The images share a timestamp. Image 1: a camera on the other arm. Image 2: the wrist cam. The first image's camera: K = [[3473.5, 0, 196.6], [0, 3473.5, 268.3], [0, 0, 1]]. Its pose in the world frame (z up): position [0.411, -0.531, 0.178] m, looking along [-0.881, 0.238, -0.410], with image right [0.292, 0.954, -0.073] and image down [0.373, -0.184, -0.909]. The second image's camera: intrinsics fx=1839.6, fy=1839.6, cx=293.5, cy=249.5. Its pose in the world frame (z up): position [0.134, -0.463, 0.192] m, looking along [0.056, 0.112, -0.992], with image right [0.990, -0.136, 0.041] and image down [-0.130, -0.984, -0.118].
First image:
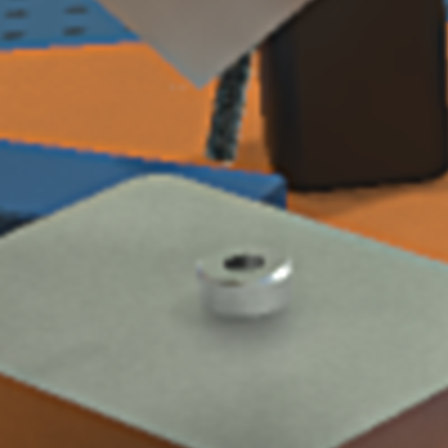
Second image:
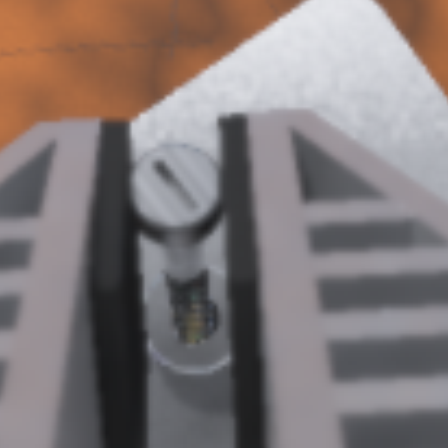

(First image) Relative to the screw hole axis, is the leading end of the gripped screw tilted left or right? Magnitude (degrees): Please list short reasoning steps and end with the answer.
Leading end at (219, 158)
10 mm back along its center line: (238, 52)
If it were straight, that would be at (211, 54)
The difference has a component of 26.9 px right
At about 11.27 px/mm, that's 26.9 / 11.27 = 2.4 mm
Its top leans asin(2.4 / 10) = 14° that way, so its leading end points left
So: left, 14°
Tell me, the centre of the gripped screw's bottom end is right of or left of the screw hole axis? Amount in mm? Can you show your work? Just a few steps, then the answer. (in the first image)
Leading end at (219, 158), screw hole at (243, 262)
Gap along the axis ≈ 10.5 mm
Pushed straight in, it lands at (227, 264)
Its miss has a component of 16.4 px left
Scale that way ≈ 10.98 px/mm
Offset = 16.4 / 10.98 = 1.5 mm
So: left, 1.5 mm
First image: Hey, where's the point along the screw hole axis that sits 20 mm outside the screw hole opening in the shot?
(228, 57)
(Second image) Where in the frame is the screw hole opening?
(194, 317)
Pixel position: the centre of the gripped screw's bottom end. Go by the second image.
(192, 326)
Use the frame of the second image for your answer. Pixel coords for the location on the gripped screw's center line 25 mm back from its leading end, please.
(176, 192)
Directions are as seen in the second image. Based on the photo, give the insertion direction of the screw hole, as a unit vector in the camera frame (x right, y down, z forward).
[-0.04, 0.12, 0.99]
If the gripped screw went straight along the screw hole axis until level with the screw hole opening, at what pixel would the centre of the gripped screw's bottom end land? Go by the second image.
(194, 336)
